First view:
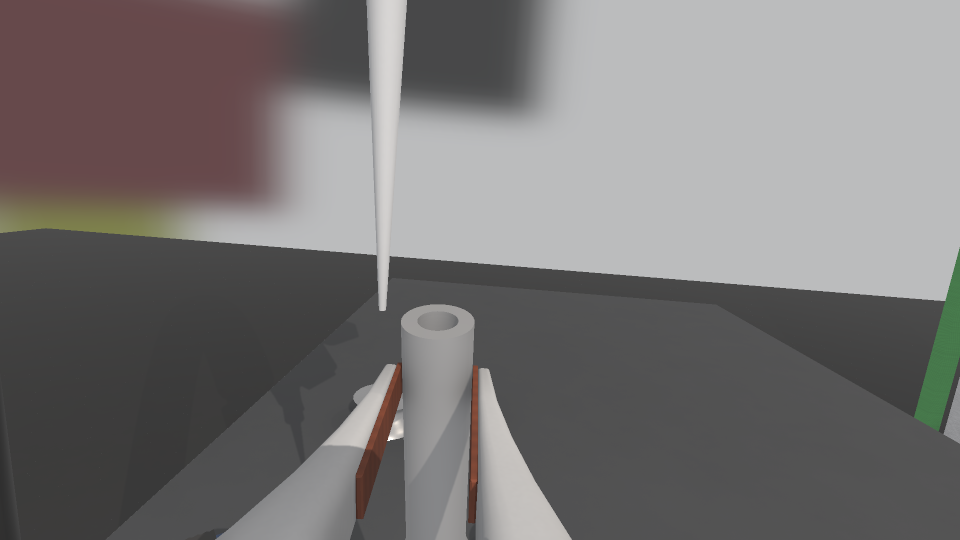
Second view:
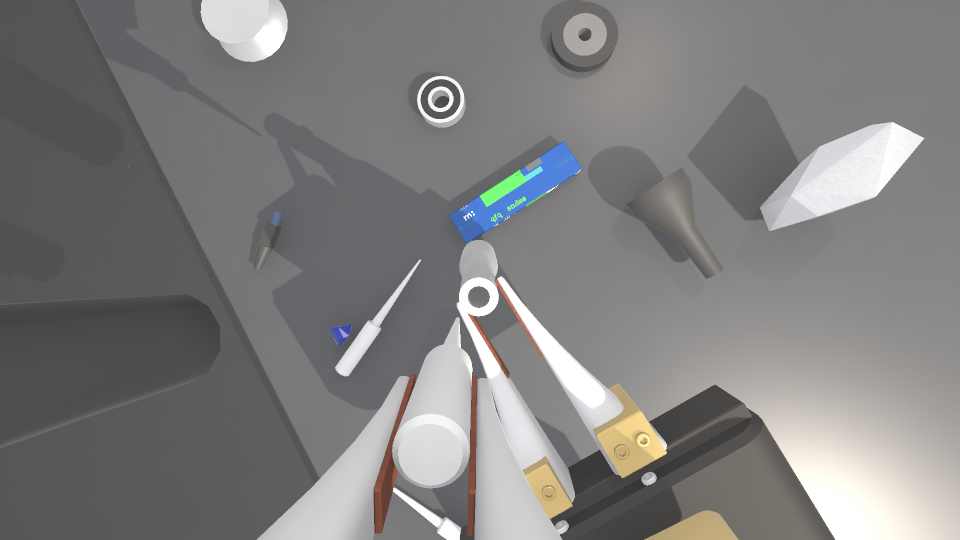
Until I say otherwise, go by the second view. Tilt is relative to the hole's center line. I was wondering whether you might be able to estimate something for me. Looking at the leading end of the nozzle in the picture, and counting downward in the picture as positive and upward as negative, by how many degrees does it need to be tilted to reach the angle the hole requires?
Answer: -3.9°

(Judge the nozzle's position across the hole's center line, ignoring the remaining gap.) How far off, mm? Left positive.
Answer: 7.1 mm

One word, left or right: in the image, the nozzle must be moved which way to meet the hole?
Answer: right

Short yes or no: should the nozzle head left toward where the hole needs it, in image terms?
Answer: No

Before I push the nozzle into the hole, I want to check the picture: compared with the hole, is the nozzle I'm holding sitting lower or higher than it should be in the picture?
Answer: lower

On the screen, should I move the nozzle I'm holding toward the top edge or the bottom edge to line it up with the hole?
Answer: top
